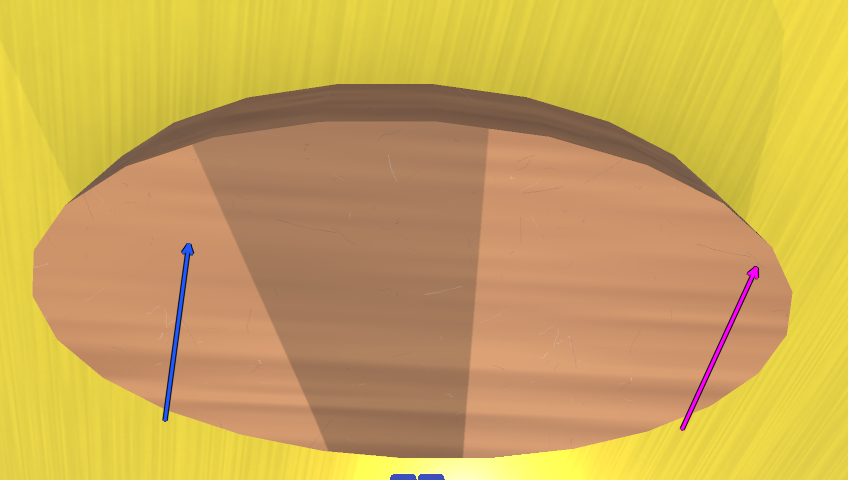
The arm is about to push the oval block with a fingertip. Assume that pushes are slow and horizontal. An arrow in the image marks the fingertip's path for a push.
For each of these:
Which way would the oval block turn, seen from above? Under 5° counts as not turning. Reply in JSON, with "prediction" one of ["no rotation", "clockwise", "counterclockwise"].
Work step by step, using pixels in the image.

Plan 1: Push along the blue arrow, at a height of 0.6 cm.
Center of mass: (419, 282)
Path: (165, 419) to (188, 245)
Looking along the push, its line passes 3.9 cm left of the center of mass.
Pushing on the left turns it clockwise.
Answer: {"prediction": "clockwise"}
